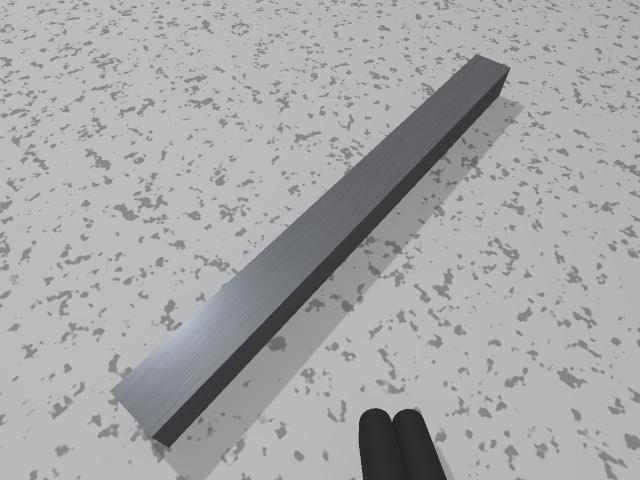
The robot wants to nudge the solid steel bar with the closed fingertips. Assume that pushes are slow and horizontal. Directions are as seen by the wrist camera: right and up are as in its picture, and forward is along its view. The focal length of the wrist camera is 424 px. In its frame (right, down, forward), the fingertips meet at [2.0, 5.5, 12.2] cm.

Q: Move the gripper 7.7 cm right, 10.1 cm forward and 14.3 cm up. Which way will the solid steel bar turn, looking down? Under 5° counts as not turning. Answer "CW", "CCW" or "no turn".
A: no turn
